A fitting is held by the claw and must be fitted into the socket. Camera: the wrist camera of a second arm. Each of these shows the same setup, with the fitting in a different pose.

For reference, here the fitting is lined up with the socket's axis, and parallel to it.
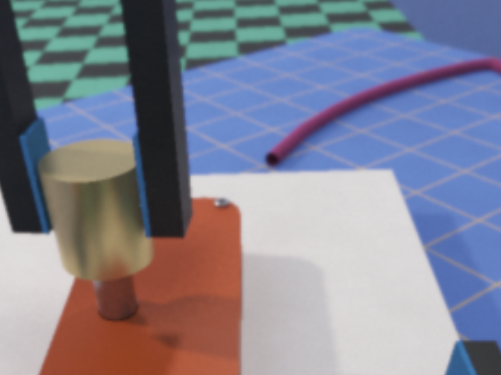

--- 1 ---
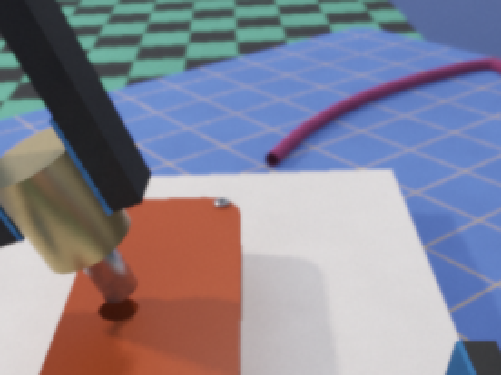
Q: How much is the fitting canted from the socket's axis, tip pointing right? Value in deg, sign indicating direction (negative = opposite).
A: 21
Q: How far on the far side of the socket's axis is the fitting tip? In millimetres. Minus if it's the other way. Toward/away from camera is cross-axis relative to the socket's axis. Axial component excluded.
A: 1.3
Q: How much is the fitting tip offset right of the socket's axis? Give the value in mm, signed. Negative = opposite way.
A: 1.5
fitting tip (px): (121, 289)
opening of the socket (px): (118, 309)
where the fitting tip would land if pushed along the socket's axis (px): (124, 304)
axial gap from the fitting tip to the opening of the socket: 4.2 mm

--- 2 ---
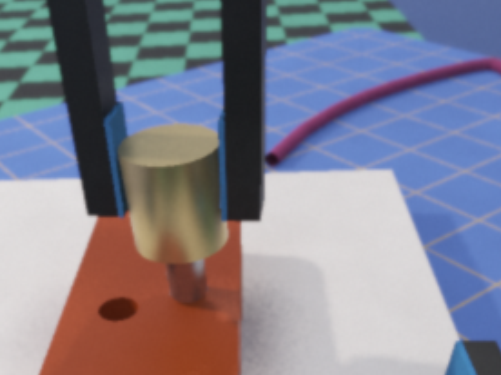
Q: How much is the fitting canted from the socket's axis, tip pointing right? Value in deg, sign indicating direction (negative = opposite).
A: 2
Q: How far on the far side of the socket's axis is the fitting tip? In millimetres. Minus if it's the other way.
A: 1.9
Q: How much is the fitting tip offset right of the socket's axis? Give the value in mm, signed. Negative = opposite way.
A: 16.6
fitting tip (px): (188, 291)
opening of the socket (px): (118, 309)
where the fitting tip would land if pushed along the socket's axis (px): (189, 295)
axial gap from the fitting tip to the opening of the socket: 1.0 mm
